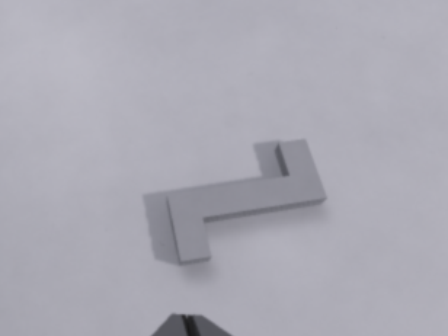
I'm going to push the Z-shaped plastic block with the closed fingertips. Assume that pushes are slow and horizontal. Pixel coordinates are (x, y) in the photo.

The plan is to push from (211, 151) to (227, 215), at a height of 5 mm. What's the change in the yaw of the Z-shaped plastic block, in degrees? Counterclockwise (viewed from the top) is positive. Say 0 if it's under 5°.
27
